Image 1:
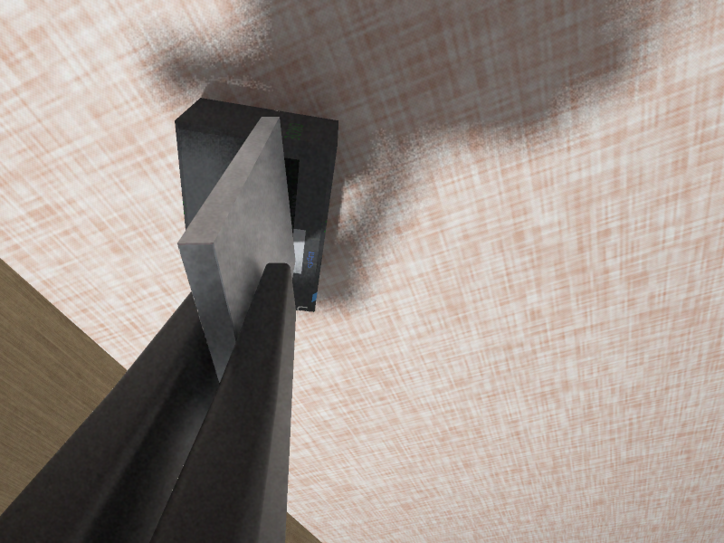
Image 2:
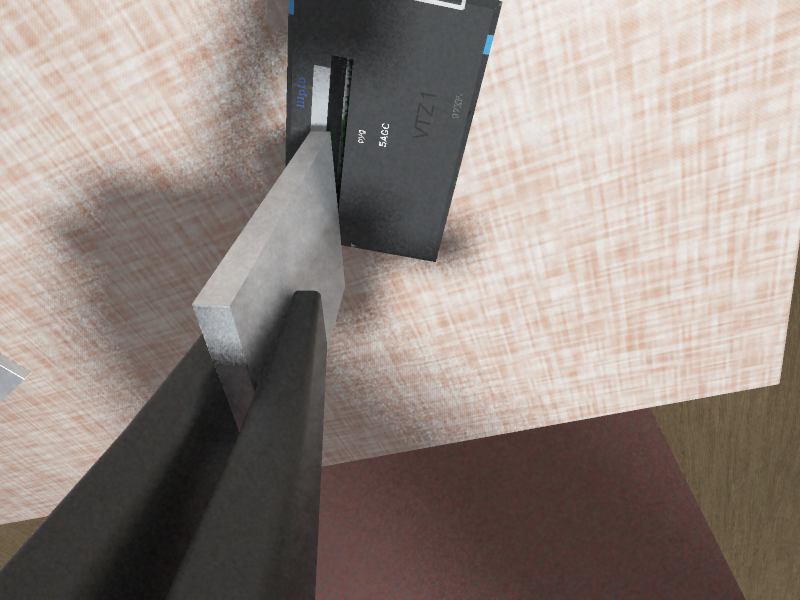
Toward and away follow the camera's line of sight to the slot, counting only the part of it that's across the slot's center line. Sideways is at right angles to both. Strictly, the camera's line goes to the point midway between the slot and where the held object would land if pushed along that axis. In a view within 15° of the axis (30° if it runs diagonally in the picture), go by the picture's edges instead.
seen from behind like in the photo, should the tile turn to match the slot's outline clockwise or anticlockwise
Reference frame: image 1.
clockwise
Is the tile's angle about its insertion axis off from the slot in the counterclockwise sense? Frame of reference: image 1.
Yes.
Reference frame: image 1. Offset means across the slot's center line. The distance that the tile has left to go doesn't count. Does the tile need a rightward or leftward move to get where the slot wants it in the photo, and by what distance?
Rightward, 4.5 mm
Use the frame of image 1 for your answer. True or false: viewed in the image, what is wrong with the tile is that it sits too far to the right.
False
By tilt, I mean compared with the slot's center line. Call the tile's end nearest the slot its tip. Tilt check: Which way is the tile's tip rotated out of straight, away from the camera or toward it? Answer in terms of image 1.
The tip is rotated 2.1° away from the camera.
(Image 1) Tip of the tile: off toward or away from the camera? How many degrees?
Away, 2.1°
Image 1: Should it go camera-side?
No.
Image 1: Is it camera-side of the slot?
Yes.
